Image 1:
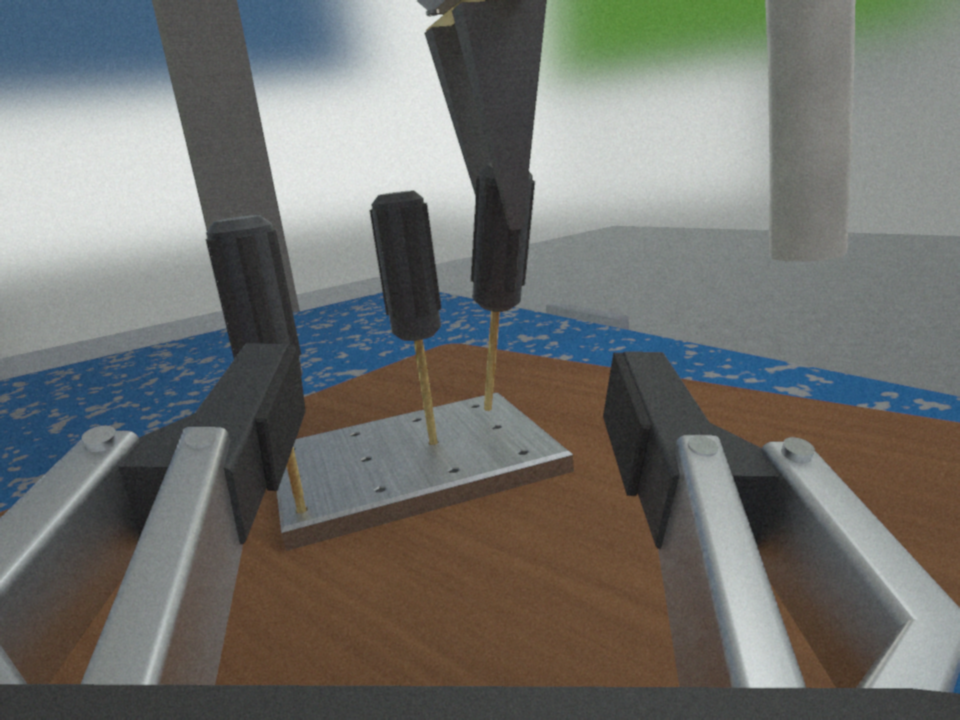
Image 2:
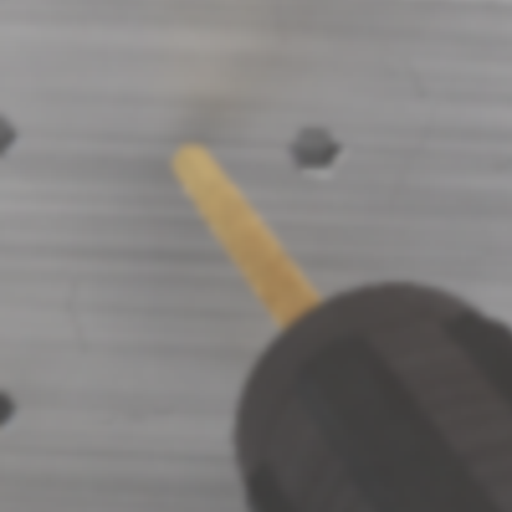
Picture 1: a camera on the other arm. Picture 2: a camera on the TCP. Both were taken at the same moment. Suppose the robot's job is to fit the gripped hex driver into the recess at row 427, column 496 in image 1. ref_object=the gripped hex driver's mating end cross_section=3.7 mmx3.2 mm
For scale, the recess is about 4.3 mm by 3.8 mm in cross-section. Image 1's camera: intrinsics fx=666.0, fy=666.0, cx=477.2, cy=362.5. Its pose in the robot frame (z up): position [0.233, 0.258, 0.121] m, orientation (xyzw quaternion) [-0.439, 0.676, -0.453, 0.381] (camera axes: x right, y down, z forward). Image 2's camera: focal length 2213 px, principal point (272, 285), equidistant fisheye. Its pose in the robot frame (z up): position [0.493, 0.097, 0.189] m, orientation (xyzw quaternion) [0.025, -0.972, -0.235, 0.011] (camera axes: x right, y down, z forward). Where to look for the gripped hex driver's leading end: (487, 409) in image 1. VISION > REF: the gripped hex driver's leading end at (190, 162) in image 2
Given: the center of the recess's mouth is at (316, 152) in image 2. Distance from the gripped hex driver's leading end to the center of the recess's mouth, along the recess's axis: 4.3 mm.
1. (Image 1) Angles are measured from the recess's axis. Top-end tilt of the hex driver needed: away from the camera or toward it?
The top end needs tilting 12° away from the camera.

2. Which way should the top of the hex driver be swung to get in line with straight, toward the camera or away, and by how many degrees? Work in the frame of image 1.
Away from the camera, 12°

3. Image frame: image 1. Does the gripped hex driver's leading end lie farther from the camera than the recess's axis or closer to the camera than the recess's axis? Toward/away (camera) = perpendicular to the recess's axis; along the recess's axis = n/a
farther

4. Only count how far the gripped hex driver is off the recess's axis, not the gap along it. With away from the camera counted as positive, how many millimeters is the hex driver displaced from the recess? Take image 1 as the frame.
11 mm

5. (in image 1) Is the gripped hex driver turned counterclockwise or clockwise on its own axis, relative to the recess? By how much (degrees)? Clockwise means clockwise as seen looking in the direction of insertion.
Can't tell exactly from this view: somewhere between 20° clockwise and 10° counterclockwise. A closer look or another angle would help.
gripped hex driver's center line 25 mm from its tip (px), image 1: (491, 360)
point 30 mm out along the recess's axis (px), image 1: (489, 360)
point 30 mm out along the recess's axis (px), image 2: (326, 309)
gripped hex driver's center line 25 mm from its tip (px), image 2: (265, 265)
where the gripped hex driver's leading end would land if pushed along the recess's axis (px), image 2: (192, 142)
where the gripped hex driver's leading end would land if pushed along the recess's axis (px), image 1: (488, 418)

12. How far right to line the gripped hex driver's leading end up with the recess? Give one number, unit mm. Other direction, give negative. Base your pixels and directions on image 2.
11

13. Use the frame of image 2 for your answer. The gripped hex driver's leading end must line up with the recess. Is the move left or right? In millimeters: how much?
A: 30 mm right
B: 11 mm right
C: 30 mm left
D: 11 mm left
B
